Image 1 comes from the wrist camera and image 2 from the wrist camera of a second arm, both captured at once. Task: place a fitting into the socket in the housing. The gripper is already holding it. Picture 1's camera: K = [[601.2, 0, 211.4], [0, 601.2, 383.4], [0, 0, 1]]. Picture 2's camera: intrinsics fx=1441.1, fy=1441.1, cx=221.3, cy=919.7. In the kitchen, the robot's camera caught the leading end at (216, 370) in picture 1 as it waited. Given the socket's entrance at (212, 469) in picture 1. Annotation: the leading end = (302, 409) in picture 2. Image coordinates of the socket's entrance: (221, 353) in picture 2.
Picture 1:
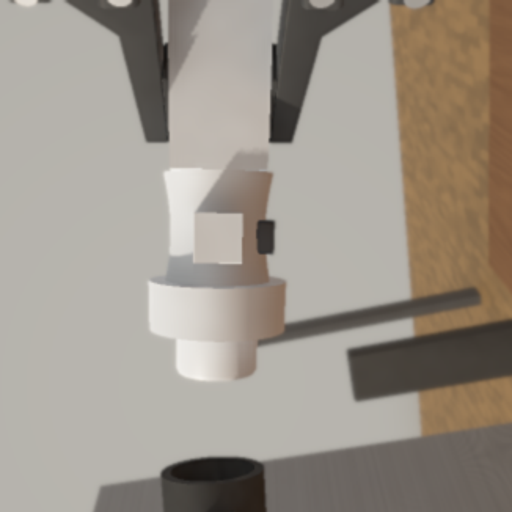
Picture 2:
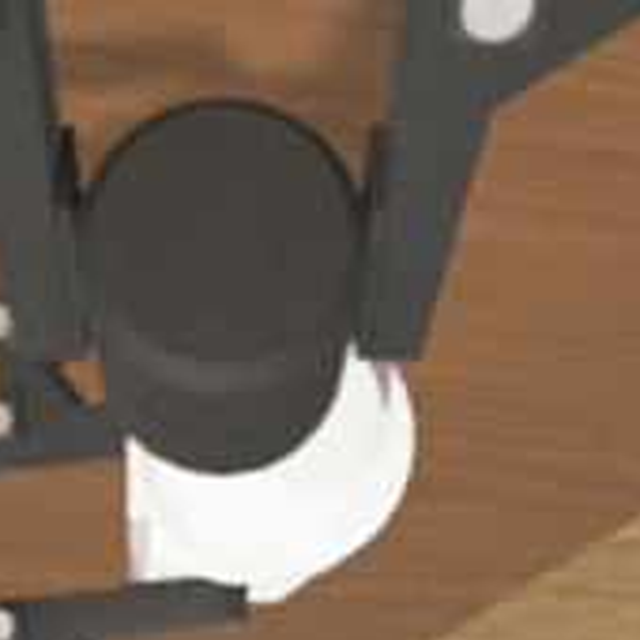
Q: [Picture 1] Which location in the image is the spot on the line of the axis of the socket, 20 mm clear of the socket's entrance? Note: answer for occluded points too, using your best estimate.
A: (206, 384)
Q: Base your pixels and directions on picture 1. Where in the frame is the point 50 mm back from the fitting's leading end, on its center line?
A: (218, 151)
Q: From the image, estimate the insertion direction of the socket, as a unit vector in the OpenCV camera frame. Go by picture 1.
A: [0.07, 0.99, 0.13]
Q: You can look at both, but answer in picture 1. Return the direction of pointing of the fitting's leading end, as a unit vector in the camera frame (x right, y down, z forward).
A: [-0.01, 0.96, 0.28]
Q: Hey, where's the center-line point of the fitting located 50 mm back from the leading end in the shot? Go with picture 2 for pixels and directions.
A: (231, 503)
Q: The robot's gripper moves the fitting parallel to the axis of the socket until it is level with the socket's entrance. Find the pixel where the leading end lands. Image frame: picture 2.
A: (314, 329)
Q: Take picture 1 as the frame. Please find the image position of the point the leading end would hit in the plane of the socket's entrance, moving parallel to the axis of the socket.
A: (222, 458)
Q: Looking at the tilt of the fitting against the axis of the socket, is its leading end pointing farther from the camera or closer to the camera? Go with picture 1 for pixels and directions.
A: Farther
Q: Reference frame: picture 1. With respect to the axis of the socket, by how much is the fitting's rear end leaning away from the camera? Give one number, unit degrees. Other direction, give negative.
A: -9
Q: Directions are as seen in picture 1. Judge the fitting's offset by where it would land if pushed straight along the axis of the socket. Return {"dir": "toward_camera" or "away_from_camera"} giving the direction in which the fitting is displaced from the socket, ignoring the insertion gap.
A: {"dir": "away_from_camera"}
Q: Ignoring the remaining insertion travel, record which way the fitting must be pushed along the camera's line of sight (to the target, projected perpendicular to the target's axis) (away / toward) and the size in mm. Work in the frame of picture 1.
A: Toward, 9 mm
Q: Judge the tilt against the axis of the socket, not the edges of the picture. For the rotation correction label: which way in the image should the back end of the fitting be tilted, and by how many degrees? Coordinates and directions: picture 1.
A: Left, 4°
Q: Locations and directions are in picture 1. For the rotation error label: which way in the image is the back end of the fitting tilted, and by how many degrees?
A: Right, 4°
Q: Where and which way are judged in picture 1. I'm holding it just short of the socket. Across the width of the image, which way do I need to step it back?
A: To the left.
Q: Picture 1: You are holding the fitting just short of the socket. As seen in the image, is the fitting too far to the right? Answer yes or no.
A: Yes
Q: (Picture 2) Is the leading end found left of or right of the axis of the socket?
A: Right
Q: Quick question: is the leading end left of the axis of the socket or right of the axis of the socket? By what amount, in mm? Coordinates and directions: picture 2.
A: Right, 9 mm
